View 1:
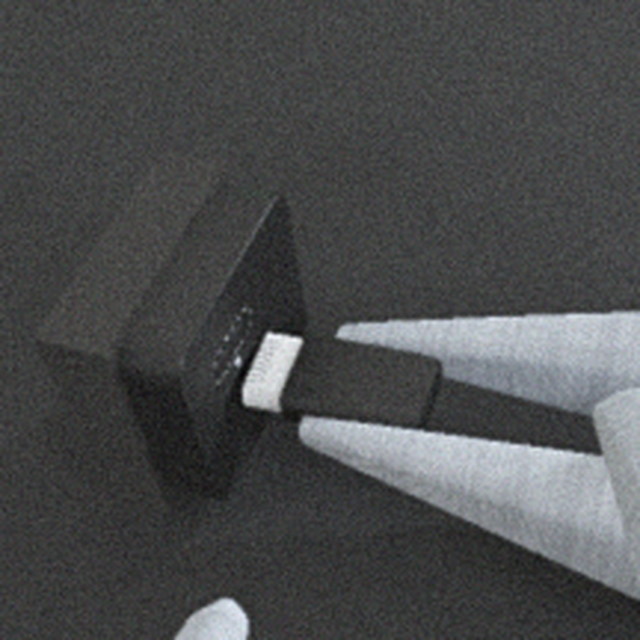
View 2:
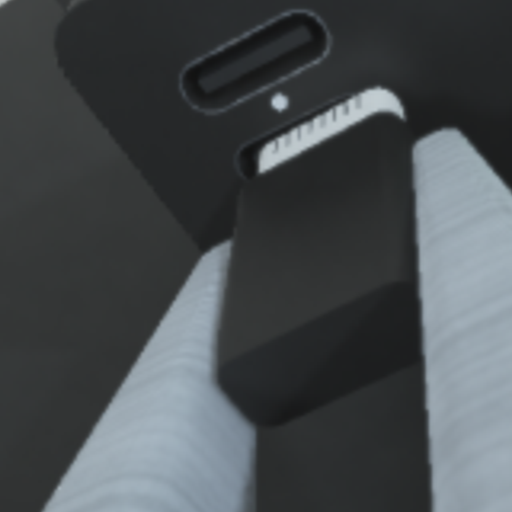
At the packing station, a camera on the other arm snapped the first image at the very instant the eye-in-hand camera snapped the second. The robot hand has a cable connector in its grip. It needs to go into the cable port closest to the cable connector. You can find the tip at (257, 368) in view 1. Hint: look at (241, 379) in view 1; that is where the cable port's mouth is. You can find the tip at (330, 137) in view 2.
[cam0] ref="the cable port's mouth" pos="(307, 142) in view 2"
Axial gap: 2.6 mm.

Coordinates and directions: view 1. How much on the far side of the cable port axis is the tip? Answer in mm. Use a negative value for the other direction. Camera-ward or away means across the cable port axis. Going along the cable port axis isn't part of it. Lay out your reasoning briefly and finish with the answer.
View 1: tip at (257, 368), cable port at (241, 379)
View 2: tip at (330, 137), cable port at (307, 142)
Let g be the gap along the axis, d the offset away from view 1's camera, and s the offset downward in view 1
s ≈ -3.5 mm
In view 1 it looks 3.1 mm out along the axis: 0.93 g + 0.37 d = 3.1
In view 2 it looks 3.0 mm across the axis (right is positive): 0.95 d - 0.32 s = 3.0
Solving: g = 2.5 mm, d = 2.0 mm
So: 2.0
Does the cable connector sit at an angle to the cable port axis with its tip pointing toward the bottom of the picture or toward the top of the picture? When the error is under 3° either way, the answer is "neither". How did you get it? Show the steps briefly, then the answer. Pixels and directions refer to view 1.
Tip at (257, 368)
30 mm back along its center line: (374, 391)
If it were straight, that would be at (372, 396)
The difference has a component of 5.4 px toward the top of the picture
At about 4.23 px/mm, that's 5.4 / 4.23 = 1.3 mm
Its rear end leans asin(1.3 / 30) = 2° that way, so its tip points toward the bottom of the picture
So: neither
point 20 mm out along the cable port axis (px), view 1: (317, 398)
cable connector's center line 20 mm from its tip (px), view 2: (331, 219)
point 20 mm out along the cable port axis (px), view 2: (297, 226)
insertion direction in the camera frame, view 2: [0.02, -0.51, 0.86]
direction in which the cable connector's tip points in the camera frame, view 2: [-0.02, -0.48, 0.88]
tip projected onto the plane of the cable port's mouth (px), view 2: (331, 127)
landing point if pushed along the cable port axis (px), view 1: (247, 366)
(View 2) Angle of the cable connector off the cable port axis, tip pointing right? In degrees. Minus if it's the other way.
-2
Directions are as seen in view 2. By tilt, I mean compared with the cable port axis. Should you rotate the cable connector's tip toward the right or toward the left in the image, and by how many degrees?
Toward the right, 2°
